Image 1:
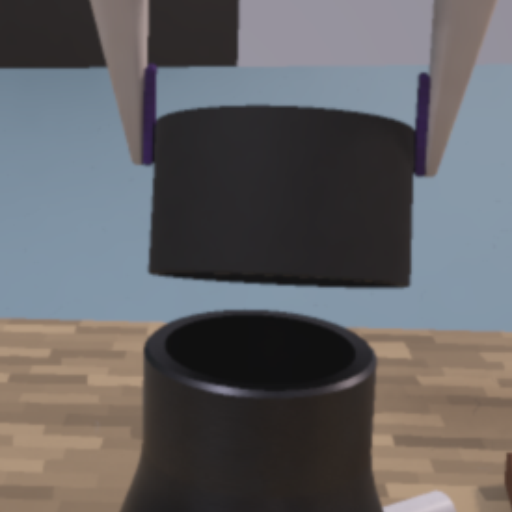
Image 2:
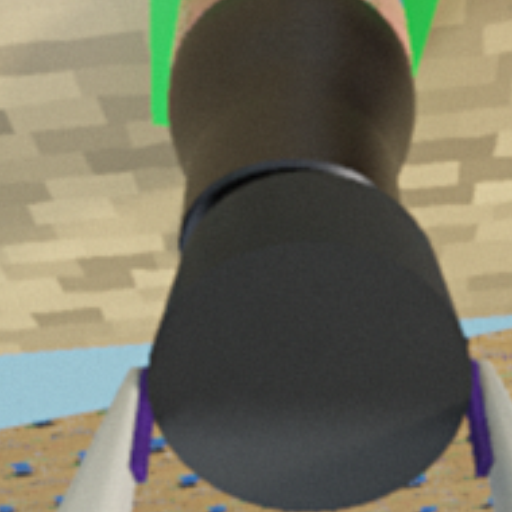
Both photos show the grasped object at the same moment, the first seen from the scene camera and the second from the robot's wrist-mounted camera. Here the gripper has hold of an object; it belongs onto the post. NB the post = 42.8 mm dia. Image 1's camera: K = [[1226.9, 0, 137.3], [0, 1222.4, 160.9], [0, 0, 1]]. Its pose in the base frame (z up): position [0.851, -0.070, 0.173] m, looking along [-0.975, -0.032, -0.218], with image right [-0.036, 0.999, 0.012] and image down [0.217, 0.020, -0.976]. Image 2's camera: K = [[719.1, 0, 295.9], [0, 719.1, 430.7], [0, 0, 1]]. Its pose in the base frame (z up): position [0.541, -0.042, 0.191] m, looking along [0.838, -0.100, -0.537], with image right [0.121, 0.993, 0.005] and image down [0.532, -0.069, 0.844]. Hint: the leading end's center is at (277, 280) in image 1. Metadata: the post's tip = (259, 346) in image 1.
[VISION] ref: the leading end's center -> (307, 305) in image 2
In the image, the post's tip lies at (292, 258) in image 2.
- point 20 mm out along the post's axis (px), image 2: (292, 341)
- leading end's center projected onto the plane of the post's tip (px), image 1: (274, 345)
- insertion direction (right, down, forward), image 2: [0.00, -0.84, 0.54]
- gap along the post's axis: 13 mm
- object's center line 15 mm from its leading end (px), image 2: (308, 349)
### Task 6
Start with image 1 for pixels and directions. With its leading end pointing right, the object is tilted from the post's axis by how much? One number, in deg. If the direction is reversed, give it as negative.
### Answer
0
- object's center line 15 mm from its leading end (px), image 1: (280, 199)
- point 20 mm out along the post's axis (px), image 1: (263, 242)
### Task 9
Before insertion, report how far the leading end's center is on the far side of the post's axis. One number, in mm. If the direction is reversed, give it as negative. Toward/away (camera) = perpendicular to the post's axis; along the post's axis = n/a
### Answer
1
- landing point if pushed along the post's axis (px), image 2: (307, 255)
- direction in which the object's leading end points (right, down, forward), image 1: [-0.06, 0.99, -0.13]
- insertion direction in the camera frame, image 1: [-0.01, 0.98, 0.22]
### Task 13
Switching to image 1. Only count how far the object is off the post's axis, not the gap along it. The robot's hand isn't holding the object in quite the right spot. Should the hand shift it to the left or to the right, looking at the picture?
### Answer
It should shift it to the left.
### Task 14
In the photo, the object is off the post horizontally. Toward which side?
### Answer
The right side
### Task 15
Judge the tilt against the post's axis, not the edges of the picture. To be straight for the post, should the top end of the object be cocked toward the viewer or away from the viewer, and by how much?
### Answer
Toward the viewer, 20°
